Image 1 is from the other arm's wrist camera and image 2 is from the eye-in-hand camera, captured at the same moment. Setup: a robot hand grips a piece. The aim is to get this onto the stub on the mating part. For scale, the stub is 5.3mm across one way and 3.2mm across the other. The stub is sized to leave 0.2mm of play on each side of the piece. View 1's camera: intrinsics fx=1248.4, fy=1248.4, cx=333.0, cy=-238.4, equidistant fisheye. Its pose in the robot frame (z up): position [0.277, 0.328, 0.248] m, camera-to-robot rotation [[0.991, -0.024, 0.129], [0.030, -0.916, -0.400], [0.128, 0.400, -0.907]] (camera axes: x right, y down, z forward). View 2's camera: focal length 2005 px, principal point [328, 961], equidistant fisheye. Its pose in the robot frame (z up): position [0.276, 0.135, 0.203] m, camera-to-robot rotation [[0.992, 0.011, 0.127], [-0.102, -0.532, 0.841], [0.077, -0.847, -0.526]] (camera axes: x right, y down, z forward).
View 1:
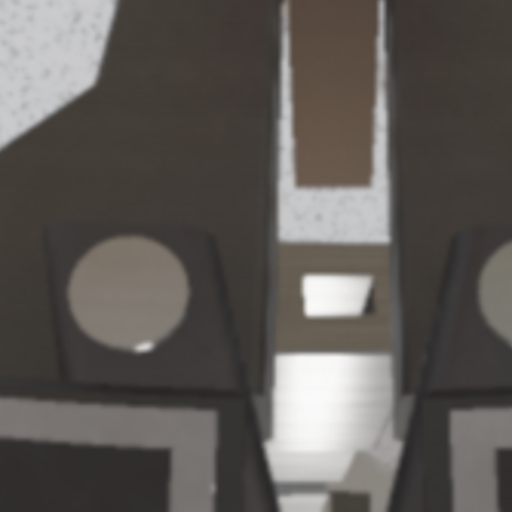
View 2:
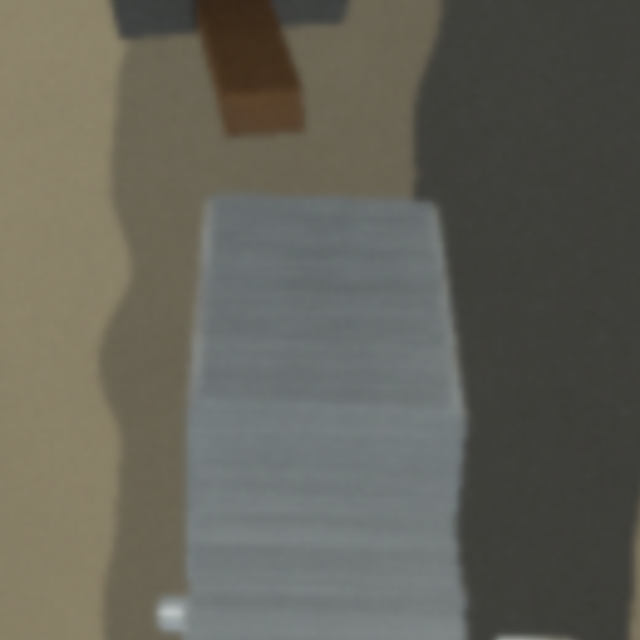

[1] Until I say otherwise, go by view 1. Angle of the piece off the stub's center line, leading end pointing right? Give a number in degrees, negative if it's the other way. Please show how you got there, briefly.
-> Leading end at [340, 296]
50 mm back along its center line: [282, 483]
If it were straight, that would be at [338, 484]
The difference has a component of 55.3 px left
At about 8.67 px/mm, that's 55.3 / 8.67 = 6.4 mm
Its rear end leans asin(6.4 / 50) = 7° that way, so its leading end points right
Answer: 7
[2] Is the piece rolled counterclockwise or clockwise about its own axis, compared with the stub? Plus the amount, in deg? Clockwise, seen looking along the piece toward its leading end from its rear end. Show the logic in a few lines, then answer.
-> Across its leading end, its midline runs from [260, 294] to [417, 295]
Matched to the stub, that would run from [260, 290] to [418, 299]
So it's rolled about 3° clockwise
Answer: Clockwise, 3 degrees
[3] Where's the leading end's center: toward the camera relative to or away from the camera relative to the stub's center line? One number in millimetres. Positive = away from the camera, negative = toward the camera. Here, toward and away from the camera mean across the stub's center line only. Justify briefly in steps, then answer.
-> View 1: leading end at [340, 296], stub at [333, 175]
View 2: leading end at [318, 279], stub at [265, 118]
Let g be the gap along the axis, d the offset away from view 1's camera, and s the offset to the right in view 1
s ≈ 0.5 mm
In view 1 it looks 10.2 mm out along the axis: 0.54 g - 0.84 d = 10.2
In view 2 it looks 10.0 mm out along the axis: 0.4 g + 0.89 d + 0.21 s = 10.0
Solving: g = 21.3 mm, d = 1.5 mm
Answer: 1.5
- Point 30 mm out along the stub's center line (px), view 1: [333, 355]
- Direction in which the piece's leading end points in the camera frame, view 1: [0.13, -0.78, -0.61]
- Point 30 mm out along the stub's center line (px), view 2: [330, 329]
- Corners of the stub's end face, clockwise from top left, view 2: [237, 109], [293, 105], [294, 126], [238, 130]
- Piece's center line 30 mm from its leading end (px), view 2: [323, 582]
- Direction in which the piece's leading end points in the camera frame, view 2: [-0.01, -0.73, 0.68]
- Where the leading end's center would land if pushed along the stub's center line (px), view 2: [274, 138]
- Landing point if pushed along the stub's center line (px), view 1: [341, 157]
